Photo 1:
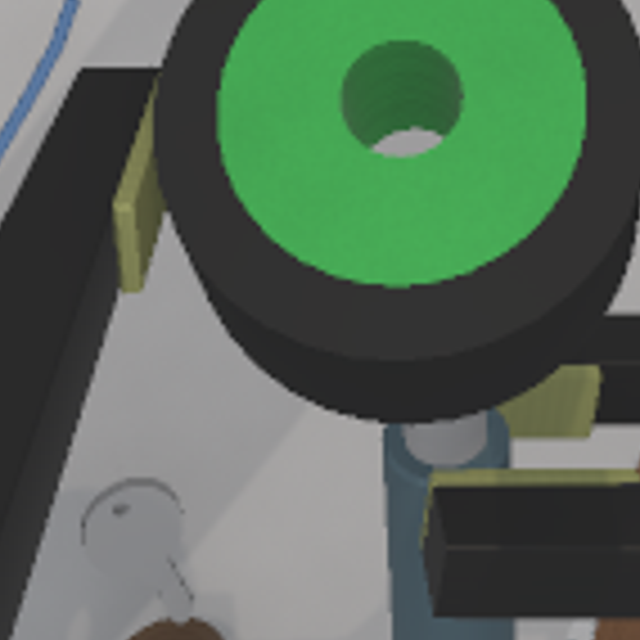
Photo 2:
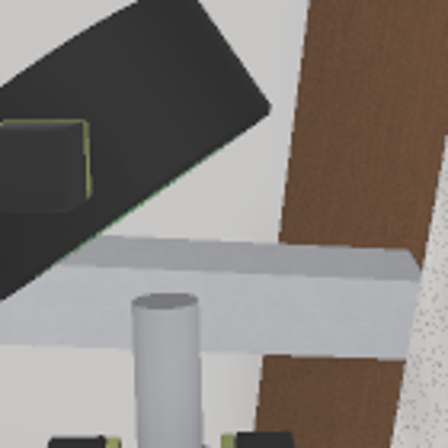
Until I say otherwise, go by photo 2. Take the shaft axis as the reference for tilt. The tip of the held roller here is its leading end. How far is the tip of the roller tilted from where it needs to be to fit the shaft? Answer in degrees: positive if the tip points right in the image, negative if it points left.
+33°

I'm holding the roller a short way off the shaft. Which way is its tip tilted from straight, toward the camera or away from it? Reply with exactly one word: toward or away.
toward

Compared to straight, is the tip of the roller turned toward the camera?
Yes

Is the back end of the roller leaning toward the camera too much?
No

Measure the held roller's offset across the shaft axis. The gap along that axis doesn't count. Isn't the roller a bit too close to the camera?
No

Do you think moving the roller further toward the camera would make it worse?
No

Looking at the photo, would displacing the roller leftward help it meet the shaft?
No
